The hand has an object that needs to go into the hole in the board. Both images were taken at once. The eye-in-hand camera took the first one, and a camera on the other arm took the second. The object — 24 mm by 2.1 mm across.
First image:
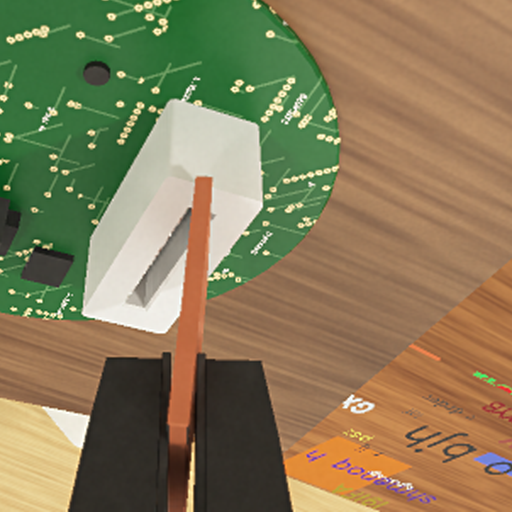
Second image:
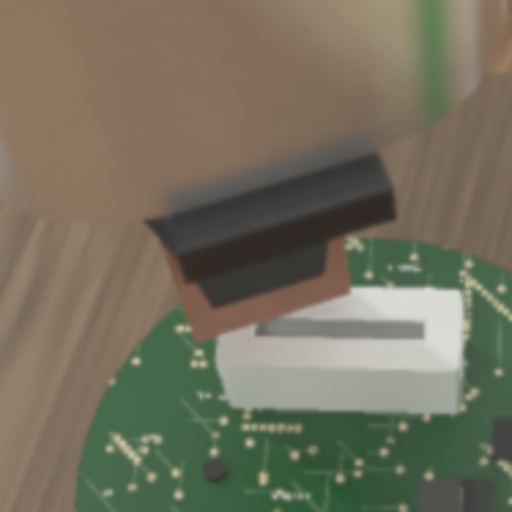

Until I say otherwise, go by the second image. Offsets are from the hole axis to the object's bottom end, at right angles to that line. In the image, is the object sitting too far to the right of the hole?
No
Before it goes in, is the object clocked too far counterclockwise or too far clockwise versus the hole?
counterclockwise
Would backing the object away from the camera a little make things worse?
Yes
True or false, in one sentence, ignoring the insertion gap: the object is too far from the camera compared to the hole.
True, it is too far from the camera.
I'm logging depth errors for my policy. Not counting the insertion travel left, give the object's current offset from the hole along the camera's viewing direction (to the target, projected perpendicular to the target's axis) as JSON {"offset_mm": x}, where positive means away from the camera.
{"offset_mm": 3.8}
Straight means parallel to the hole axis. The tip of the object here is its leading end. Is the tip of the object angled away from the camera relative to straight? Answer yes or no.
yes
